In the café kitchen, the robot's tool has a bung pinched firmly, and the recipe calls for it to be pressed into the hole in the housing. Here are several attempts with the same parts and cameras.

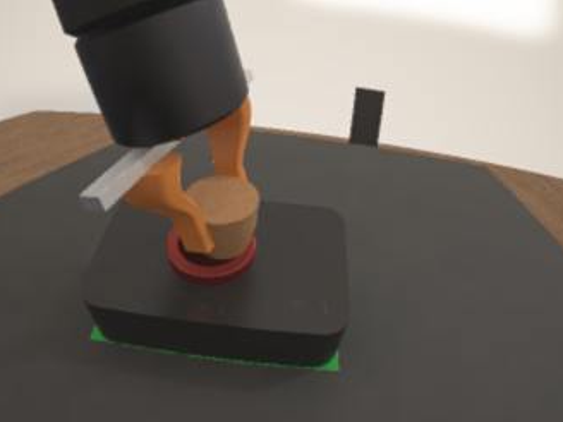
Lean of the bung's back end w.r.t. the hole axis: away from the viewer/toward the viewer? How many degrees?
away, 1 deg

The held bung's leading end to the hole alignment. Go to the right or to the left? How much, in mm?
left, 6.1 mm

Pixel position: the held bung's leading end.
(223, 240)

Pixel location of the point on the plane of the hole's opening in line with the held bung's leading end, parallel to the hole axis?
(223, 241)

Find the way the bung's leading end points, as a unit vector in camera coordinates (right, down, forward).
[-0.03, 0.74, 0.67]

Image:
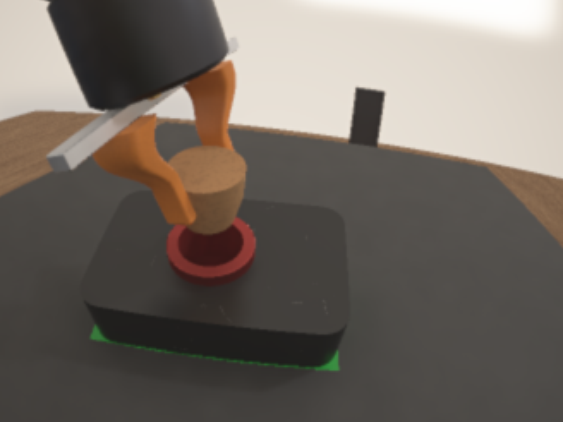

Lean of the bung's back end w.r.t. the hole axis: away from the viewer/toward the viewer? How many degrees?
0 deg

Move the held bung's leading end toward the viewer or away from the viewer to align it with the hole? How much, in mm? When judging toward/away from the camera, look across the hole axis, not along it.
0.0 mm

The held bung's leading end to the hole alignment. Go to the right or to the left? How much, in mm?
0.0 mm

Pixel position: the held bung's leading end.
(208, 215)

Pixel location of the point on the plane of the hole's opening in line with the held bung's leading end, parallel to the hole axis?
(210, 241)

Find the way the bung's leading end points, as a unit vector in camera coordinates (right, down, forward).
[-0.05, 0.73, 0.68]

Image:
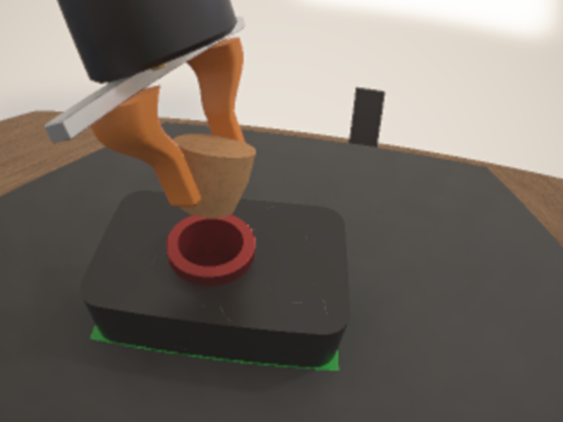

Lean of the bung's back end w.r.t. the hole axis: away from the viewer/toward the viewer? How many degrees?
away, 18 deg

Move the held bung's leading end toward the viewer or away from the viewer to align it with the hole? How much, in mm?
away, 6.3 mm

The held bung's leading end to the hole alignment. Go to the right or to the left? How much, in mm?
right, 0.8 mm

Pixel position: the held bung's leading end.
(206, 205)

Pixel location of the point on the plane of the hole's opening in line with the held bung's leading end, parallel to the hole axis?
(209, 251)

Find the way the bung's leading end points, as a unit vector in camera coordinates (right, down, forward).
[-0.19, 0.90, 0.39]

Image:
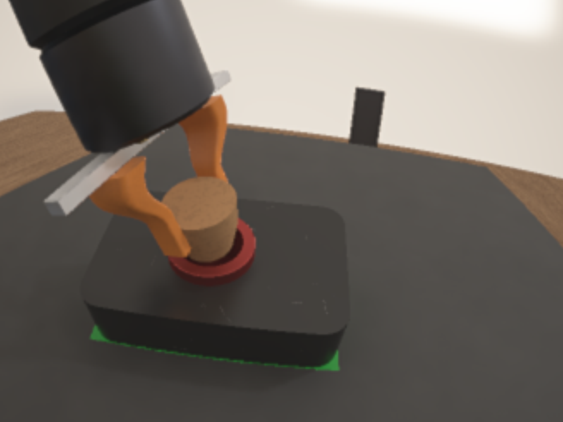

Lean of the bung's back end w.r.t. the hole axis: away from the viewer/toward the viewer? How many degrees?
toward, 2 deg

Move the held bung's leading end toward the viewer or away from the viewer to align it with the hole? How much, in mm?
away, 1.8 mm

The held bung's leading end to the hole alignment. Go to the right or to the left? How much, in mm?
right, 1.1 mm

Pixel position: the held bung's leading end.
(208, 242)

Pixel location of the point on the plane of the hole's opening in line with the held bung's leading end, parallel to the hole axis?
(208, 244)

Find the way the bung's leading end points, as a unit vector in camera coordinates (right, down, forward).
[0.06, 0.70, 0.71]

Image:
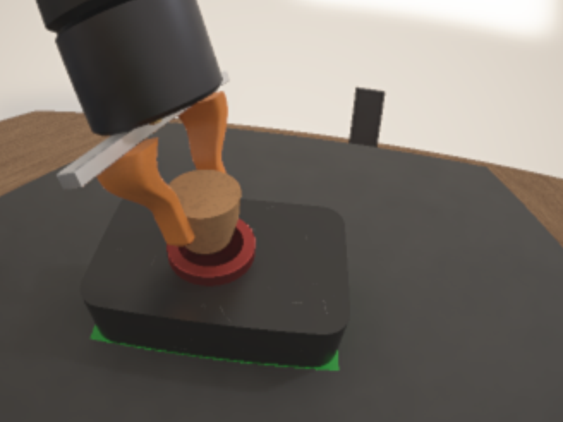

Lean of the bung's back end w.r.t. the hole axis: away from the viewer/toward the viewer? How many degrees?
0 deg

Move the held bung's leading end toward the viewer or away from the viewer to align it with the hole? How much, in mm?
toward, 1.4 mm

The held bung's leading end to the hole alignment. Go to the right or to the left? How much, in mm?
right, 1.8 mm

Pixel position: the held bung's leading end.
(206, 235)

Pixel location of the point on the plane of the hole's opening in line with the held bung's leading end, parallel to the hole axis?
(206, 239)

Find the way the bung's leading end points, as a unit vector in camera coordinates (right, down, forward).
[-0.05, 0.73, 0.68]

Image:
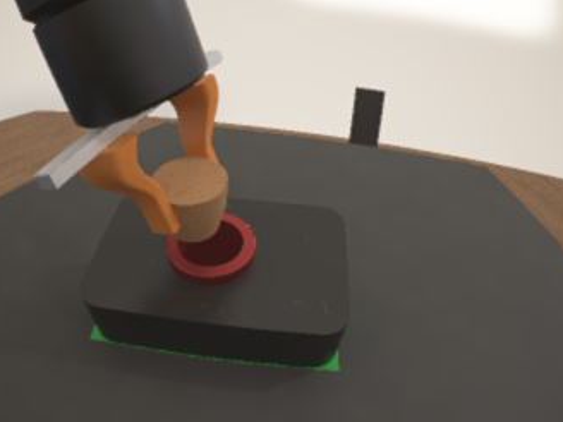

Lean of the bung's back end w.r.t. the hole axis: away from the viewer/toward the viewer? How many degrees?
toward, 1 deg

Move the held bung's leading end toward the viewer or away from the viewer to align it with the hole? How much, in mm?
toward, 3.3 mm

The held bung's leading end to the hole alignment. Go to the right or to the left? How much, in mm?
right, 6.9 mm

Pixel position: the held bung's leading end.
(193, 223)

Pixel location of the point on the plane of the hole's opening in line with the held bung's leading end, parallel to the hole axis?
(195, 237)

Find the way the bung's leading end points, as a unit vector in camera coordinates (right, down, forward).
[-0.05, 0.72, 0.69]
